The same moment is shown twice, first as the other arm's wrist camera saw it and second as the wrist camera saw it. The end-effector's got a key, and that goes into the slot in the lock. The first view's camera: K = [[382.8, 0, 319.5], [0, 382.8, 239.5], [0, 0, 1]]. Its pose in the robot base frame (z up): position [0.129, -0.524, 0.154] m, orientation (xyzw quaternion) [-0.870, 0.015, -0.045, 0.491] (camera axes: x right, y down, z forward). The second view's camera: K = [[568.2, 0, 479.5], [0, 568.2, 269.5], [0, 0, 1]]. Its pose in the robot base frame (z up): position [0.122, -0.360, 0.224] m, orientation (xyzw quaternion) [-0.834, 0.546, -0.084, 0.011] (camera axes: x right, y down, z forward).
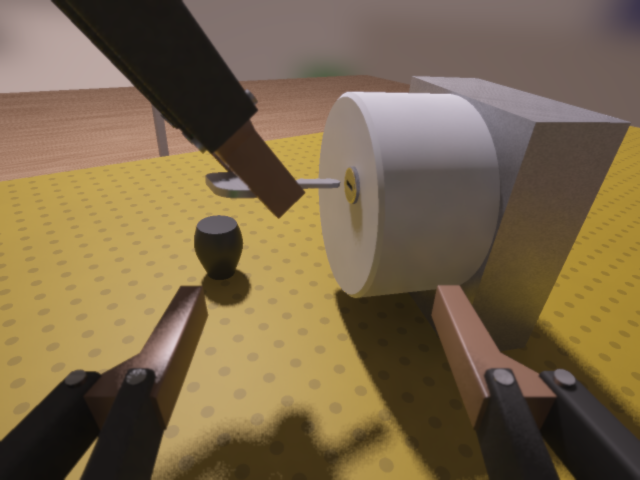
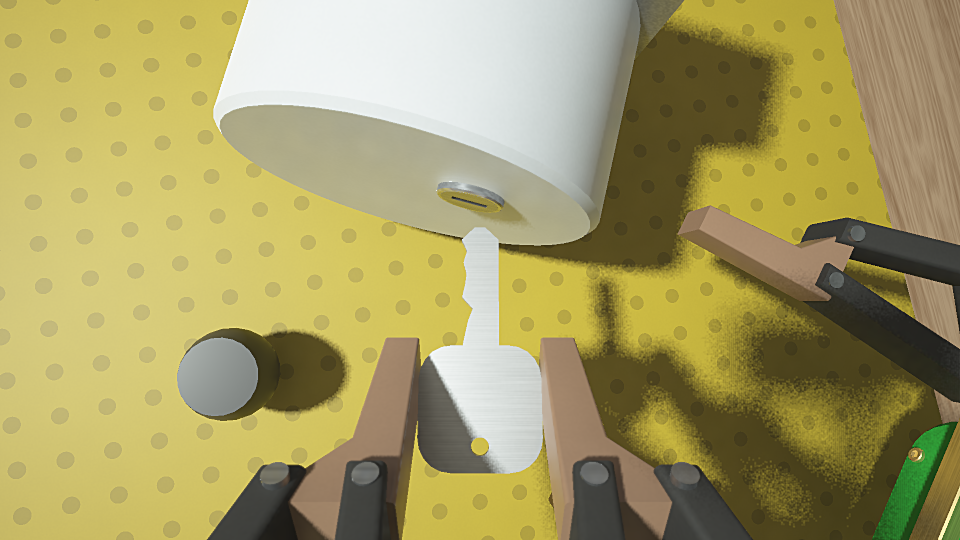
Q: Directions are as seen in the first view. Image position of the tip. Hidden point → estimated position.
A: (338, 183)
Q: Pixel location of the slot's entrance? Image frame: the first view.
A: (349, 185)
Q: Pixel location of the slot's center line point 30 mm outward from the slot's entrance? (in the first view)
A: (284, 187)
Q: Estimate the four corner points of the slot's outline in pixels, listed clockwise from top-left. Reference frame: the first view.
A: (346, 179), (352, 186), (352, 191), (346, 184)
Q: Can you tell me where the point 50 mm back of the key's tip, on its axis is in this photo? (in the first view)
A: (226, 184)
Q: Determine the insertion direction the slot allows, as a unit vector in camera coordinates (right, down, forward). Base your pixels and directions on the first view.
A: [0.97, -0.07, 0.23]
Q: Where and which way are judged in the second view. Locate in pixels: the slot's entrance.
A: (469, 201)
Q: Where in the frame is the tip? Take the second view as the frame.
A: (480, 229)
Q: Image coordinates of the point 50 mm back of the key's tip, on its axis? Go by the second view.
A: (480, 442)
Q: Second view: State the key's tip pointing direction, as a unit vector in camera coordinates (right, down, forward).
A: [0.00, -0.97, 0.23]
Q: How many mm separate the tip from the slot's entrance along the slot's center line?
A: 6.7 mm
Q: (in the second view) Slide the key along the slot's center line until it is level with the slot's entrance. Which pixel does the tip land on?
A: (486, 203)
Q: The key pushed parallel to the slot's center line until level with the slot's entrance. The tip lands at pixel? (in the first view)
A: (352, 182)
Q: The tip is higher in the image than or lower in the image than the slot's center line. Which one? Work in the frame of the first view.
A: Higher
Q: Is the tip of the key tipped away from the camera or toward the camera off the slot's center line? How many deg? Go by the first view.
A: Away, 14°
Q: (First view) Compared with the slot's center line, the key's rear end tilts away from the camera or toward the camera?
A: Toward
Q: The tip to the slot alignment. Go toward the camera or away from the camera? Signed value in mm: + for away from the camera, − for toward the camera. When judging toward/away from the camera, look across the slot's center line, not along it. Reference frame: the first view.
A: +4.9
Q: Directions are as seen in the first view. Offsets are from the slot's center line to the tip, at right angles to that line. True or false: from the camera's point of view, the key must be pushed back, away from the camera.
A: True
